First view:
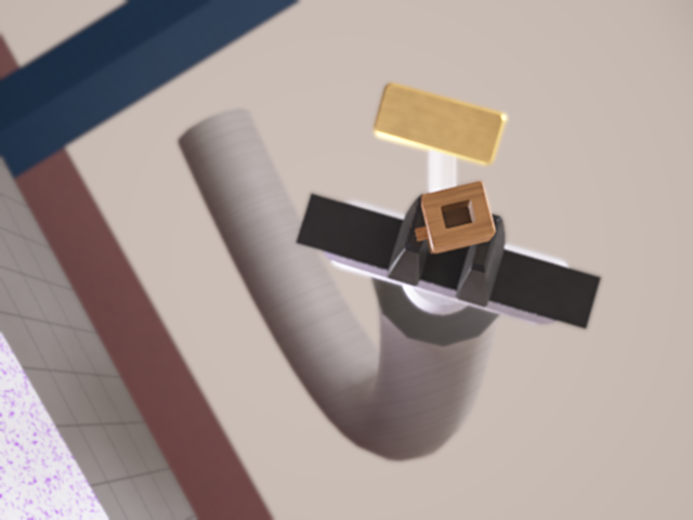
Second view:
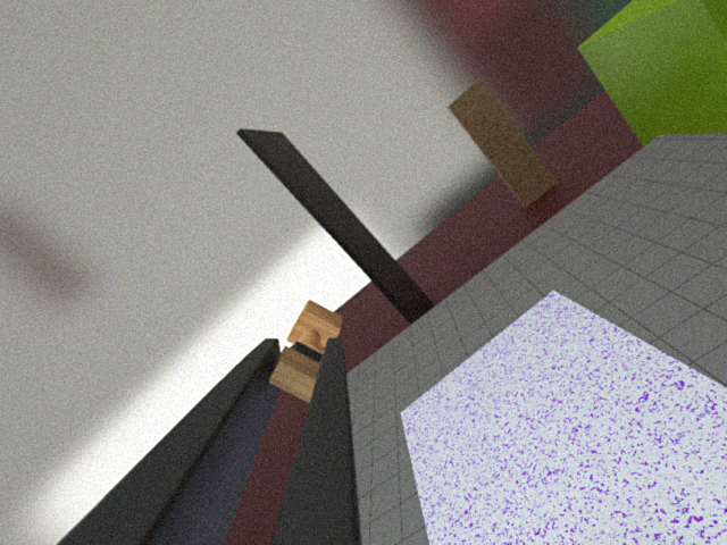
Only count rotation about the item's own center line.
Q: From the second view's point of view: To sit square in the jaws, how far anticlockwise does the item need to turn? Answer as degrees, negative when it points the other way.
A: 30
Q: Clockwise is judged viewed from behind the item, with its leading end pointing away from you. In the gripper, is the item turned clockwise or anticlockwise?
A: Clockwise
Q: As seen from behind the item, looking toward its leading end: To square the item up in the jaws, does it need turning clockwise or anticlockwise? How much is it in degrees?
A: Anticlockwise, 30 degrees
